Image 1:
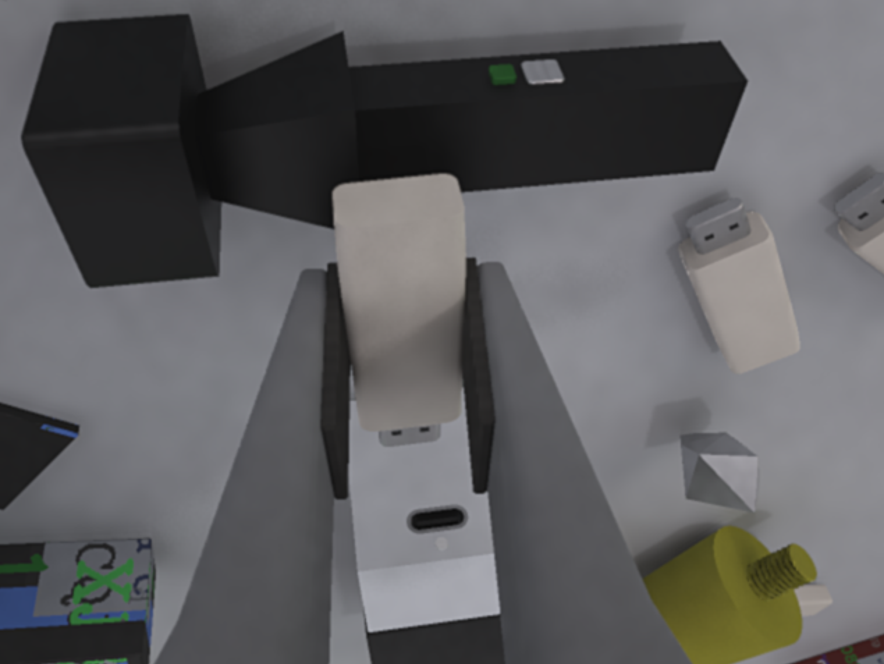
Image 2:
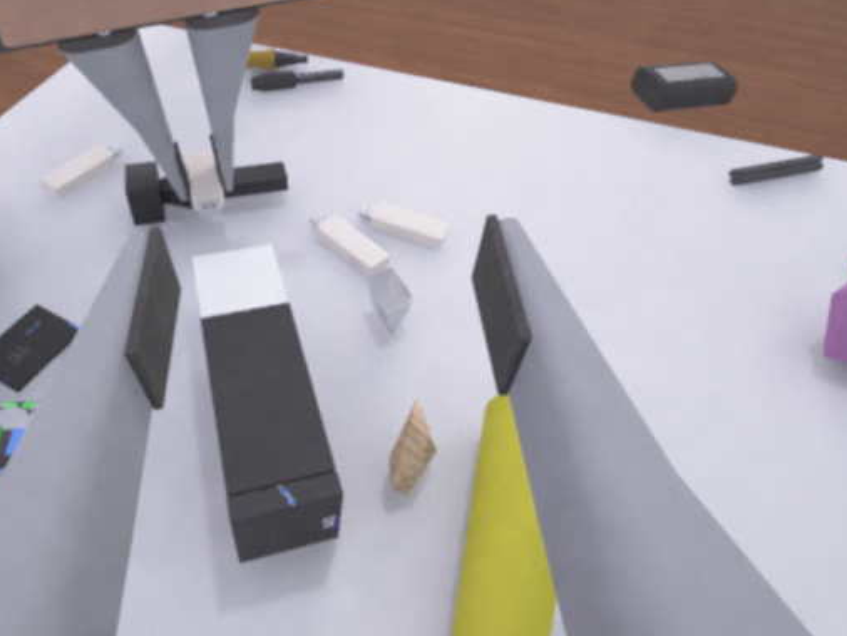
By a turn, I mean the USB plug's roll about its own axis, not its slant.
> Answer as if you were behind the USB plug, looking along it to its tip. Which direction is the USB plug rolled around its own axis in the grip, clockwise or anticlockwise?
anticlockwise
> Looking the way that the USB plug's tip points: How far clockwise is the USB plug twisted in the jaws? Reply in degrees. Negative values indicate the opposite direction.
-5
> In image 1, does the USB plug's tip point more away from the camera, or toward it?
away
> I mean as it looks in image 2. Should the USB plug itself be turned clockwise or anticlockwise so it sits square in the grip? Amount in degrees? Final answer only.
anticlockwise, 5 degrees
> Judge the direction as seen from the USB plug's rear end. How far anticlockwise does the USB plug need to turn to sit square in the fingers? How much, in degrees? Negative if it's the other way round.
-5
